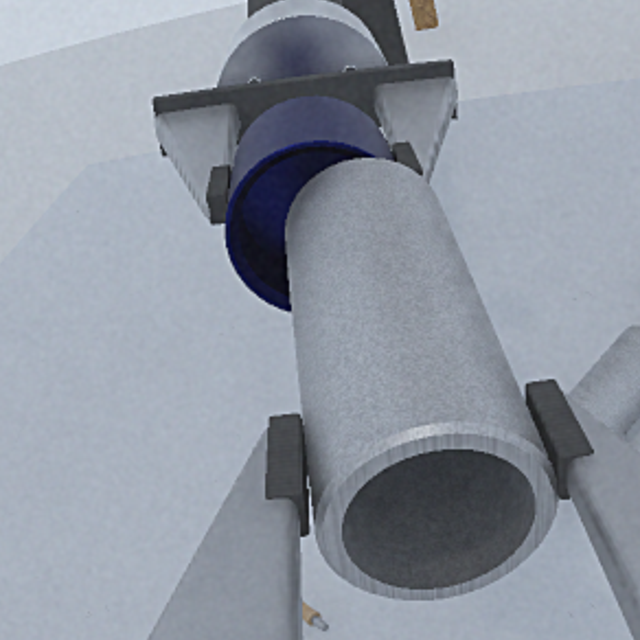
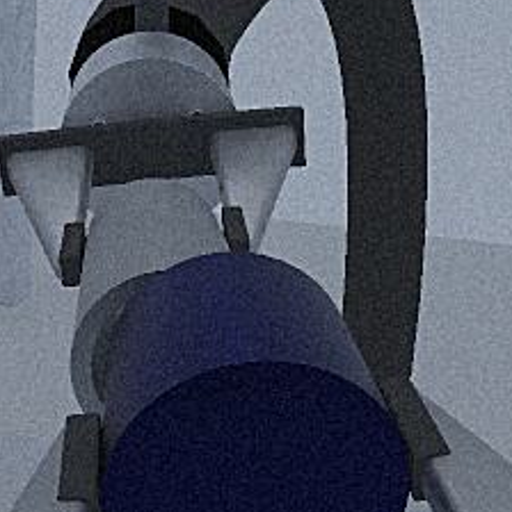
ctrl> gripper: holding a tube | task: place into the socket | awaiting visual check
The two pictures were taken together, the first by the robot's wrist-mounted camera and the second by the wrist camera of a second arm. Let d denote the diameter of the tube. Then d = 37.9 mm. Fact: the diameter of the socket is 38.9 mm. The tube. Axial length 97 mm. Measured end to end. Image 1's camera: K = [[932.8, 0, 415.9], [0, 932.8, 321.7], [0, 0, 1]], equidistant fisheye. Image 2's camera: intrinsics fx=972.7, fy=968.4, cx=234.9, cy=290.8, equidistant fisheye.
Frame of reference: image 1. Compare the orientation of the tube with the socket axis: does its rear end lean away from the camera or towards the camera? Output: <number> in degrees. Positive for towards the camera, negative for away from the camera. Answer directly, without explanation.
-5
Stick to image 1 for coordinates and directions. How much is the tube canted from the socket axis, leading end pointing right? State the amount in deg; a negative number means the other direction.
-1
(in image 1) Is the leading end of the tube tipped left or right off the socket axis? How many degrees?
1 degree left
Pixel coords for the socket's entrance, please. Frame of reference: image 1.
x=319, y=232
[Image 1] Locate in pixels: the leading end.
x=365, y=232
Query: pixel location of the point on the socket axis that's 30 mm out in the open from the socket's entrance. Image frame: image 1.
x=325, y=286
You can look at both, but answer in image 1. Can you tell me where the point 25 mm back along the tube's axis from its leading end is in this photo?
x=378, y=285
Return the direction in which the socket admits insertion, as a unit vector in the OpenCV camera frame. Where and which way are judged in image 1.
[-0.14, -0.46, 0.88]
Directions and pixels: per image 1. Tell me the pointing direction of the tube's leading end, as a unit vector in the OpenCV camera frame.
[-0.16, -0.53, 0.83]
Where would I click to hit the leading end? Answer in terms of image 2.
x=170, y=367
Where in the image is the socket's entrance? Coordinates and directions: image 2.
x=228, y=365
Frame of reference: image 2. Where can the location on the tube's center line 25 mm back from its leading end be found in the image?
x=164, y=324
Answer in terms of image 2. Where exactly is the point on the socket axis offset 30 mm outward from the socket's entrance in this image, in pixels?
x=215, y=303
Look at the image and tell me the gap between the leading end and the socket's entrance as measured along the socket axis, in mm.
2.8
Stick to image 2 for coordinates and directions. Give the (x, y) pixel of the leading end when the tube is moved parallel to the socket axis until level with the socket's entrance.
x=171, y=373
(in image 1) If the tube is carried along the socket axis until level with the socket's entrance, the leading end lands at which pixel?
x=364, y=227
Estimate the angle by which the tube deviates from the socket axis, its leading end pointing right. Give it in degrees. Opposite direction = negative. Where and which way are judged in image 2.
1
